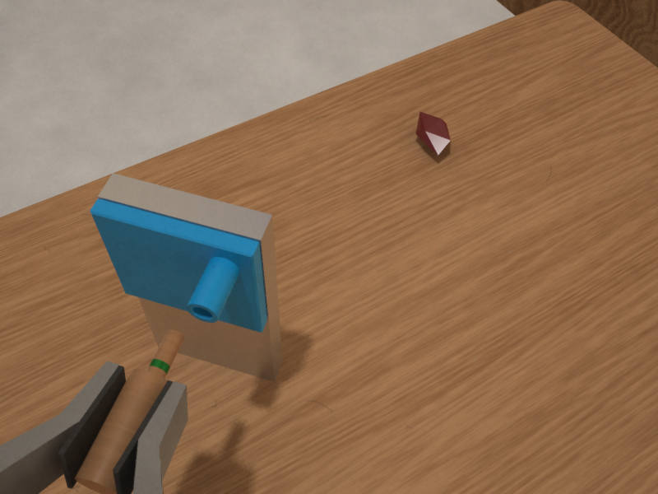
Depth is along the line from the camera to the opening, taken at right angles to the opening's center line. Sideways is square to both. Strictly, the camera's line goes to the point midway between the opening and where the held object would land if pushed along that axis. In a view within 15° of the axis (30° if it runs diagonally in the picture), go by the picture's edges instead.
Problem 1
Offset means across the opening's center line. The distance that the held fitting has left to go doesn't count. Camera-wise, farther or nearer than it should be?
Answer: Farther

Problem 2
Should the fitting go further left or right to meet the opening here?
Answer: right

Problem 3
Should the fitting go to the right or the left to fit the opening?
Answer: It should go to the right.
